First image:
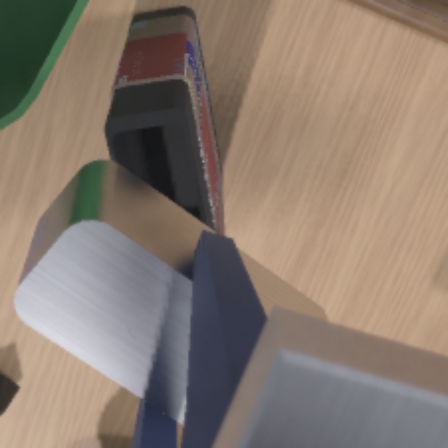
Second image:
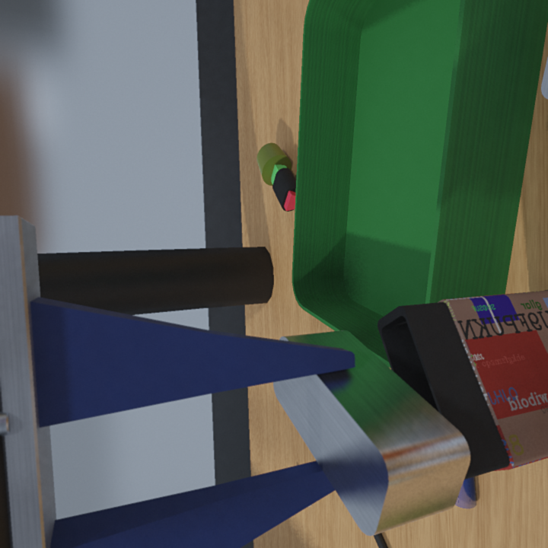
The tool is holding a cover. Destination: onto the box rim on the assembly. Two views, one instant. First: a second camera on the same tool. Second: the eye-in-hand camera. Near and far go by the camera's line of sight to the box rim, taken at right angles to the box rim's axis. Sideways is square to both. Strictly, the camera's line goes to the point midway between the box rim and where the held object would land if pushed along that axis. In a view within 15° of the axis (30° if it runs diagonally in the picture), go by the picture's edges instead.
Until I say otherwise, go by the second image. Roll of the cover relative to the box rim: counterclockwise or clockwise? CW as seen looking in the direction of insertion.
Counterclockwise
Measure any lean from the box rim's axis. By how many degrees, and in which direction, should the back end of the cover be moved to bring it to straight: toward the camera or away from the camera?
2°, away from the camera
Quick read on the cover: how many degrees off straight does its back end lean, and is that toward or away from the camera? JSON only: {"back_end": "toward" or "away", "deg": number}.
{"back_end": "toward", "deg": 2}
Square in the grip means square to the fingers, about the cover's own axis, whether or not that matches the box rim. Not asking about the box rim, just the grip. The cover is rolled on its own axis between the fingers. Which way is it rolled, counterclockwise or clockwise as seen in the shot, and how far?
Clockwise, 20°
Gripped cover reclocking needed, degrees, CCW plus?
+20°
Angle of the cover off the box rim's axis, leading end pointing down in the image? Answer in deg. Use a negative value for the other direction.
0
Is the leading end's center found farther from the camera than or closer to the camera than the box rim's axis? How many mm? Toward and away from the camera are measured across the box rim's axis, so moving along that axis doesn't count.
Closer, 4 mm
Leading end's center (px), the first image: (185, 278)
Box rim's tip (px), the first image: (167, 231)
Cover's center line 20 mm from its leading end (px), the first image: (186, 339)
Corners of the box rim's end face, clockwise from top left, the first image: (101, 119), (185, 106), (227, 333), (150, 343)
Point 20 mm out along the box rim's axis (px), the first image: (163, 281)
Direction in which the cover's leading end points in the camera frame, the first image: [-0.01, -0.31, 0.95]
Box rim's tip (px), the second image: (414, 390)
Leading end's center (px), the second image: (387, 405)
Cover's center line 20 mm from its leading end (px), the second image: (331, 416)
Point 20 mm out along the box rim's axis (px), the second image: (363, 400)
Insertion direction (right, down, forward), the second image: [0.93, -0.05, 0.37]
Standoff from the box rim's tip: 15 mm
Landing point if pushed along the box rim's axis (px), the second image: (425, 398)
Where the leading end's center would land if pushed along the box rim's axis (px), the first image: (186, 241)
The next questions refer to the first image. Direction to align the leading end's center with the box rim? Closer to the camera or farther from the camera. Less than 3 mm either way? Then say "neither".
neither
